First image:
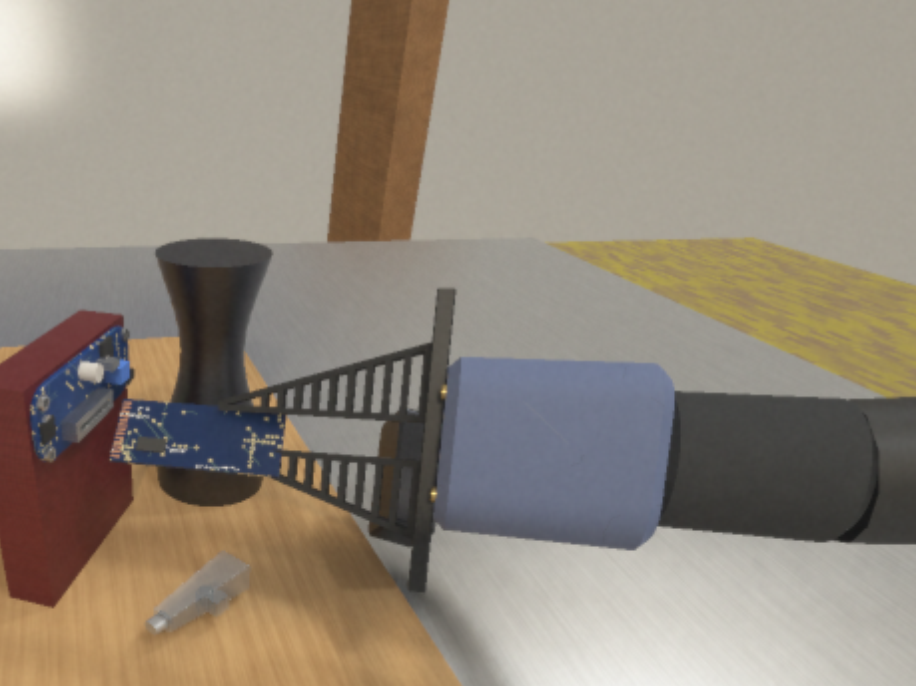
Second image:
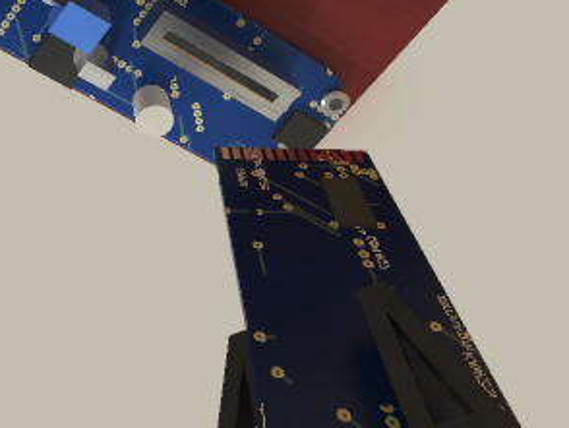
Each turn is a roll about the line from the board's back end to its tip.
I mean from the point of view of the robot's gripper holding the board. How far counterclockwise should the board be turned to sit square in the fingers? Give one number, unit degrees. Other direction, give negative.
28
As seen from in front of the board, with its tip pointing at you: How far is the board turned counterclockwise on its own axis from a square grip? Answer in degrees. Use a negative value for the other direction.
28
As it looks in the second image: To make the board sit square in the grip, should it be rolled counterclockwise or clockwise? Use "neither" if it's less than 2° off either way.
counterclockwise
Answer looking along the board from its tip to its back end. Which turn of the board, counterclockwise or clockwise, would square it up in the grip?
clockwise
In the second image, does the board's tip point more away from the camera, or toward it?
away
